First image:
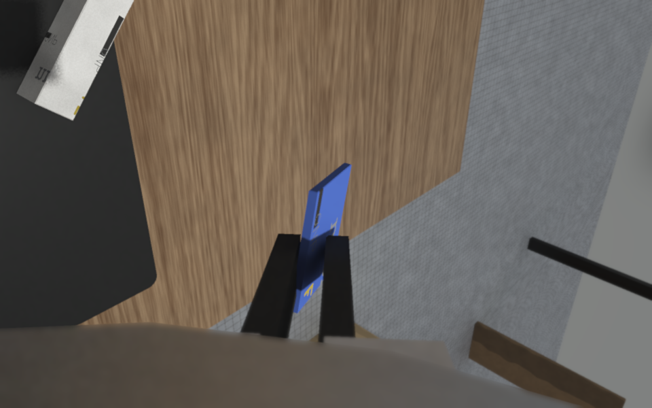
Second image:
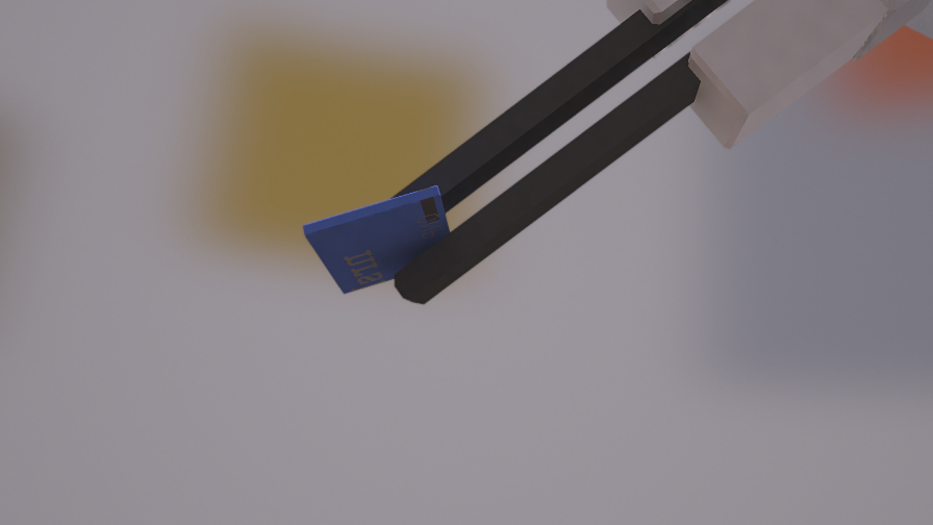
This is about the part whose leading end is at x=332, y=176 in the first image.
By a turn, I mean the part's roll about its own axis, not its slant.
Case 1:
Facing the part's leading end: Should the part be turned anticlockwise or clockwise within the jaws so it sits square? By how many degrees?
19° anticlockwise
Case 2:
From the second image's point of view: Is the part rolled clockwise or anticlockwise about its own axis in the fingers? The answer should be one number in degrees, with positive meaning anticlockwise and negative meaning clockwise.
-19
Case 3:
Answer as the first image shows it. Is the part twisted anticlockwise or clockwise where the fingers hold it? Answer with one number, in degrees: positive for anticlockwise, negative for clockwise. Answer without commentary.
-19
